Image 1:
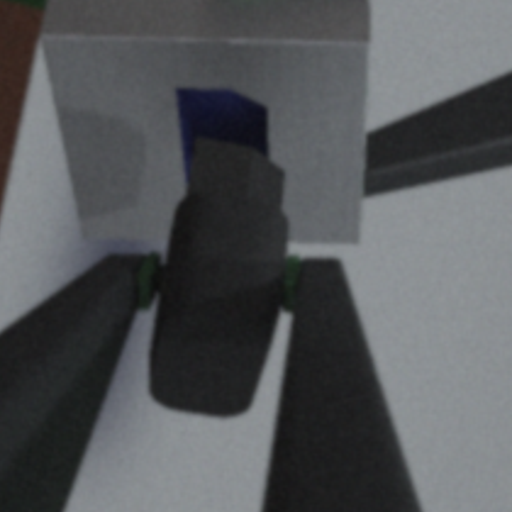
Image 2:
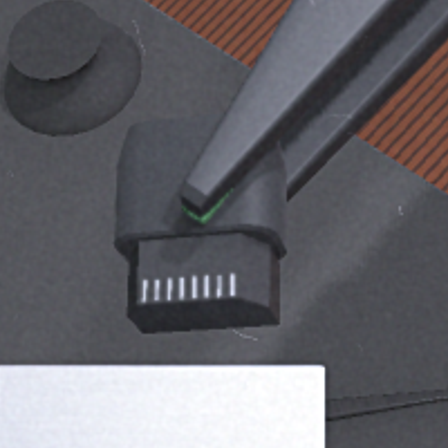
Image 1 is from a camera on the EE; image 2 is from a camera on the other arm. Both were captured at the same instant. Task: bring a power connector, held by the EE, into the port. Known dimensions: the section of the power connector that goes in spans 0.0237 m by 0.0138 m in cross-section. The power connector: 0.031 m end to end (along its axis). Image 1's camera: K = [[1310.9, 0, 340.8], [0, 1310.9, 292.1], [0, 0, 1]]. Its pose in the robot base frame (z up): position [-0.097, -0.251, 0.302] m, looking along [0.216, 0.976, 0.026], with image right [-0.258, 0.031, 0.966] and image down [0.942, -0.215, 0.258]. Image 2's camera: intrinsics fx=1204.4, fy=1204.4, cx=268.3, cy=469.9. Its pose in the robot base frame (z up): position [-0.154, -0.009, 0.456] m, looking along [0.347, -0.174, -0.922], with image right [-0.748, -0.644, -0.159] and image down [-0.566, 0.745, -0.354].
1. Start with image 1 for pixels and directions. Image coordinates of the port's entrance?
(225, 143)
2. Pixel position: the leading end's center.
(230, 197)
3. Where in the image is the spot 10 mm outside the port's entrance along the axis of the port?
(220, 190)
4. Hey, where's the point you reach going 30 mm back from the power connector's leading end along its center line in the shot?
(209, 359)
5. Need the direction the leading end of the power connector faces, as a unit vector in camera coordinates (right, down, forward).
[0.04, -0.79, 0.61]
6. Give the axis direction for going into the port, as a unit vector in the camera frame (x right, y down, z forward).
[0.01, -0.79, 0.61]
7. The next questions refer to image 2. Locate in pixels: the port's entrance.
(182, 402)
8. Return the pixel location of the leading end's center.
(199, 316)
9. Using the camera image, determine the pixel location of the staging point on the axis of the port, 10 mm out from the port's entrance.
(183, 342)
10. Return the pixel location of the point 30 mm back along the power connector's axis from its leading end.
(203, 146)
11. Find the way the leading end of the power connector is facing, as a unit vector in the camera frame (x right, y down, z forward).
[-0.01, 0.98, -0.22]
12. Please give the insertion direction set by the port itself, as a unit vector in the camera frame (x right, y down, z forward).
[0.00, 0.98, -0.18]
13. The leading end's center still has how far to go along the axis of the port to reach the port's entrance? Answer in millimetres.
13.9 mm
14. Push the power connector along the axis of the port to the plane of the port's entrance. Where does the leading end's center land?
(198, 399)
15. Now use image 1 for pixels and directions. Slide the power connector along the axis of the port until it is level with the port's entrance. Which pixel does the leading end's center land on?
(236, 131)
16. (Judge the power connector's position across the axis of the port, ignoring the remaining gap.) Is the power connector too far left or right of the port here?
right
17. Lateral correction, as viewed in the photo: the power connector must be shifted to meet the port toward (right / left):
Left
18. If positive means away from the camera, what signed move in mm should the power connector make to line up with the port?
+2.9 mm
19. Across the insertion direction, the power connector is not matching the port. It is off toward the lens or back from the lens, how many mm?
Toward the lens, 2.9 mm.
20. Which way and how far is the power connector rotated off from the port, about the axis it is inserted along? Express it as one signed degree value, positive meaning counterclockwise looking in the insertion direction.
-12°
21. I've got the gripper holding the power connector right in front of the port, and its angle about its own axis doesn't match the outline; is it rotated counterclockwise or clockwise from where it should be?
It's rotated 12° clockwise from where it should be.
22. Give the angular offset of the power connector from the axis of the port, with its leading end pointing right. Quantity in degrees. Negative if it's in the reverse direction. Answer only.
2
